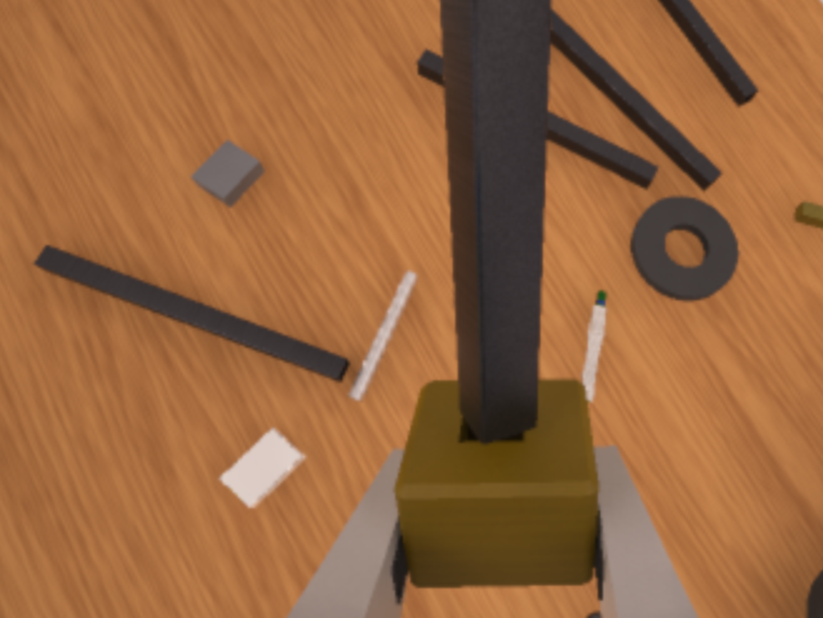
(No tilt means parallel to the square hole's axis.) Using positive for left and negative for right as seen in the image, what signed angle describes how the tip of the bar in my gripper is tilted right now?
2°
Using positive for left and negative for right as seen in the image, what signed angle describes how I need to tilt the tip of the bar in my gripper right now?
-2°
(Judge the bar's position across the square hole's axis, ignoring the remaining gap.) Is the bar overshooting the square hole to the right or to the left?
right
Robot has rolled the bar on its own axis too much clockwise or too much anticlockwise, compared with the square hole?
anticlockwise
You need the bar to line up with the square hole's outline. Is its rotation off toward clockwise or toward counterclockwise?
It's off toward counterclockwise.
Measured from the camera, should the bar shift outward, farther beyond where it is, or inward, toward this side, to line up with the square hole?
Outward
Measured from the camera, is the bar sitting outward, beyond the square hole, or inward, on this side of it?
Inward
